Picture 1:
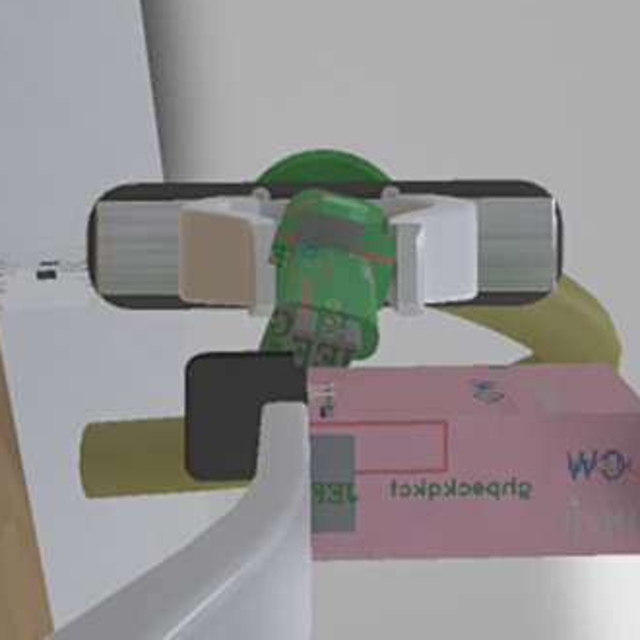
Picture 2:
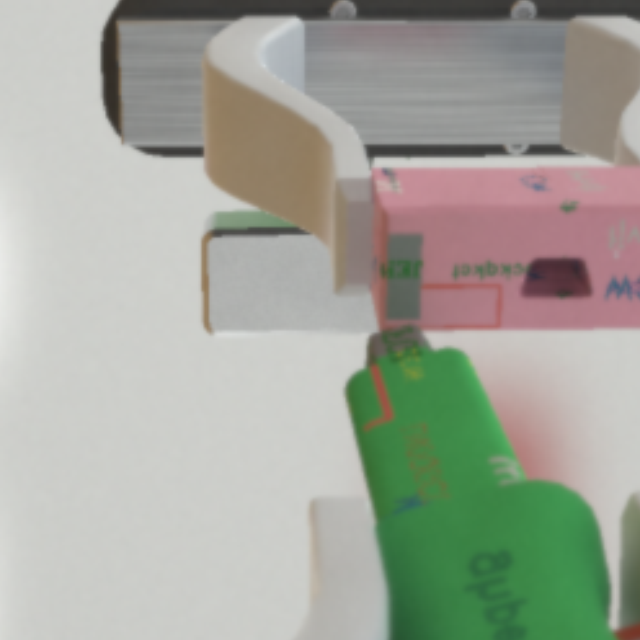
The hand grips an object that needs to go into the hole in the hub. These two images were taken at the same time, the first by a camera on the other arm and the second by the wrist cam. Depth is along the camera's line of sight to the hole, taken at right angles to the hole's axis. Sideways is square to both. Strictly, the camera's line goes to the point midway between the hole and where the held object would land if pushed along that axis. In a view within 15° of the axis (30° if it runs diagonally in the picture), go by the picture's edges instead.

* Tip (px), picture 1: (322, 354)
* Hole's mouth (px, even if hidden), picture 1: (482, 418)
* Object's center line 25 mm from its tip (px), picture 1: (327, 302)
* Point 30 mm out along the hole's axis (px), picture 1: (446, 340)
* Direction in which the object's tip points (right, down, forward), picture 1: [-0.03, 0.12, -0.99]
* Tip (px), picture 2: (396, 345)
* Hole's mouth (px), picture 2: (556, 278)
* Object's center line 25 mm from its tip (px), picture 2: (431, 445)
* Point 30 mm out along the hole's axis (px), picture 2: (622, 393)
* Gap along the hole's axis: 1.7 mm
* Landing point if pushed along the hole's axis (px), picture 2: (394, 339)
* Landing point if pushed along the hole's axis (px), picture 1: (323, 359)

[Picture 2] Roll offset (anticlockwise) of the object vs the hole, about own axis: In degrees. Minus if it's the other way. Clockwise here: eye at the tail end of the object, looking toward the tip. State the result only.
14

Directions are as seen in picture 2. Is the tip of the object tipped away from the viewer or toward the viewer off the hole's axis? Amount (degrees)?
0°

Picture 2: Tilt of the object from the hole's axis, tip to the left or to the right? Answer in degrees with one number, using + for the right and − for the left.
-3

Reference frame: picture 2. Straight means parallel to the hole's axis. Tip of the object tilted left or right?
Left

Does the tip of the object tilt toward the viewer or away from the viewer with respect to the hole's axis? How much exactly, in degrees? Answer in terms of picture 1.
2° toward

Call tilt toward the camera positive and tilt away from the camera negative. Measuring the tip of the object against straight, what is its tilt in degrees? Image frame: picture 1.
+2°
